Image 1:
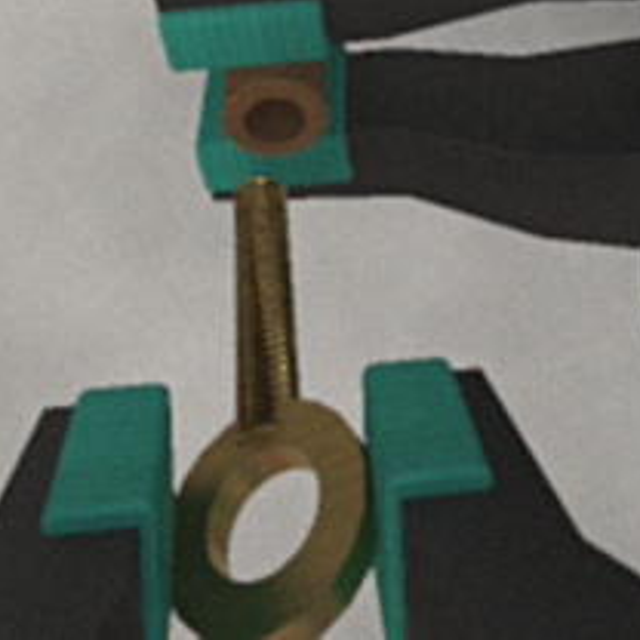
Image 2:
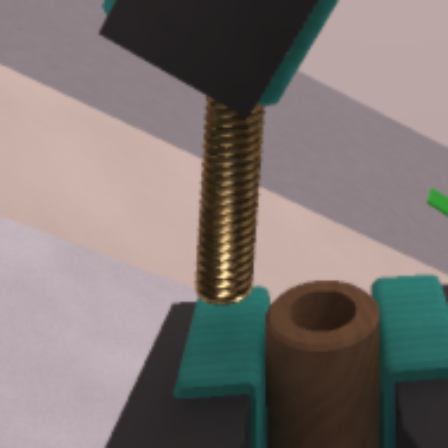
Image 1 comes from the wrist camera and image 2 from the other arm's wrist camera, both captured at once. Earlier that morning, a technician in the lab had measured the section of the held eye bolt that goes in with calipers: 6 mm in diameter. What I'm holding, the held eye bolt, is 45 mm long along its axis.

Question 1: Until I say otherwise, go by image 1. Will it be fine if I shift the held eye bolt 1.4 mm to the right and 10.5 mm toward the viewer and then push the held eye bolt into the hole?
Not yet. Tilt the held eye bolt's back end 2 deg to the left and 5 deg away from the viewer, pivoting on its tip. Then make that move, and push it straight in.
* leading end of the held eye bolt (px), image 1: (260, 195)
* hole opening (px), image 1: (275, 120)
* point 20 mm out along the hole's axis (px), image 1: (274, 284)
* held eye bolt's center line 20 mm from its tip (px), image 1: (266, 352)
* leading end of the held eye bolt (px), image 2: (223, 288)
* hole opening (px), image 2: (322, 310)
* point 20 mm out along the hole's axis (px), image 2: (322, 117)
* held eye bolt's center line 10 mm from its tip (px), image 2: (229, 197)
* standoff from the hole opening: 0.9 mm
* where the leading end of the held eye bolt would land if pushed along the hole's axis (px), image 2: (223, 296)
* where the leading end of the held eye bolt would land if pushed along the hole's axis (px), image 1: (260, 189)
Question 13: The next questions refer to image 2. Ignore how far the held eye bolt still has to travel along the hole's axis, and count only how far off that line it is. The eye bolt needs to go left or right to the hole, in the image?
Right
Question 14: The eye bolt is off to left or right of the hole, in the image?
Left
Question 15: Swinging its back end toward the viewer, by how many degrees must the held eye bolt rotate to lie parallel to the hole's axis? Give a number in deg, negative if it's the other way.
-3
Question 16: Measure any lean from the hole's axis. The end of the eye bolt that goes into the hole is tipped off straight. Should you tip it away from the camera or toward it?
toward
